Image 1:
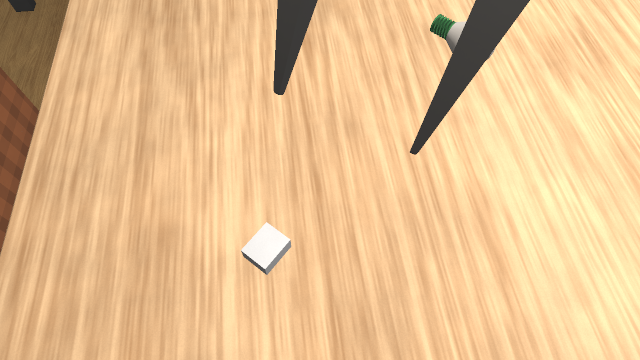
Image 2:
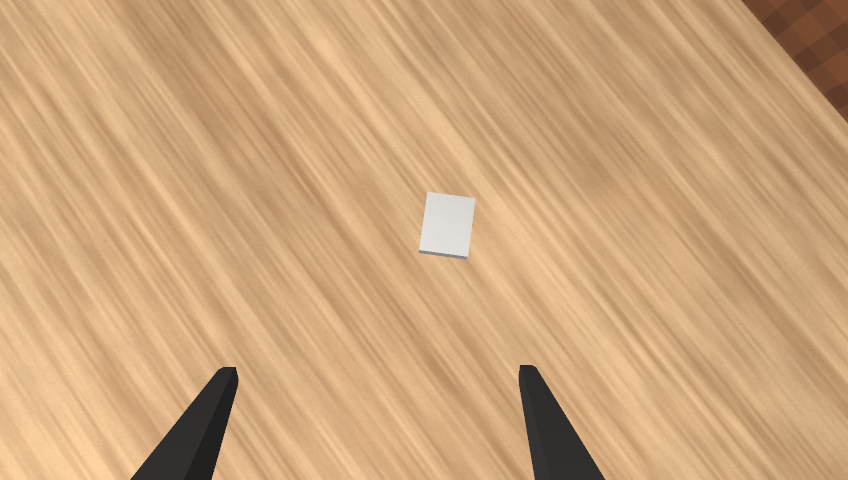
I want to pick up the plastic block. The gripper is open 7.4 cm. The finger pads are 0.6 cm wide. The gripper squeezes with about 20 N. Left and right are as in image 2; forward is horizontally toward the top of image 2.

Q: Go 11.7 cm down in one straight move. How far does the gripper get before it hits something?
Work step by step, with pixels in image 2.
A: Path of the gripper's tip: (378, 372) to (395, 347)
Height above the table: 9.4 cm to -2.3 cm
After 9.3 cm, a finger hits the table at (480, 354).
Answer: About 9.3 cm
